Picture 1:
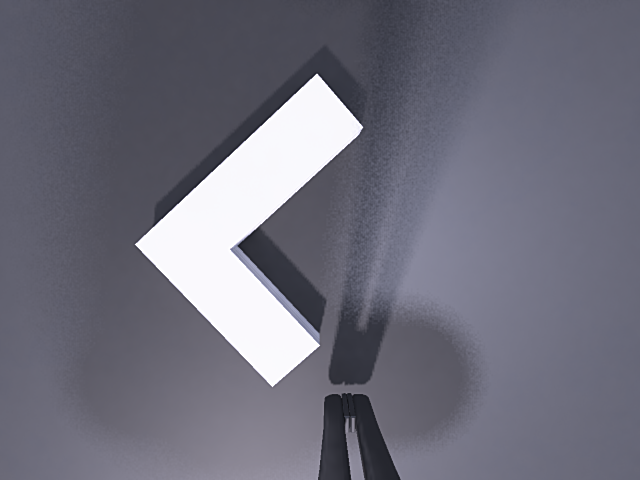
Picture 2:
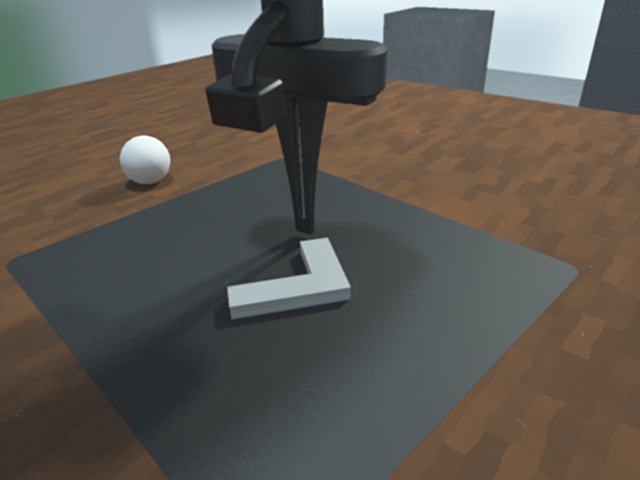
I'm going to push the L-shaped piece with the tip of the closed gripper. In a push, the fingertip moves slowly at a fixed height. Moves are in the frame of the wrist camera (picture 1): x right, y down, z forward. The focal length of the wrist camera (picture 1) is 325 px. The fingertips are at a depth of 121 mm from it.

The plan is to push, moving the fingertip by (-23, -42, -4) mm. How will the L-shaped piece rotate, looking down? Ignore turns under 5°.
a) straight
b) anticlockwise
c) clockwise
a

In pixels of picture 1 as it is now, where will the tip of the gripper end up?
(284, 288)
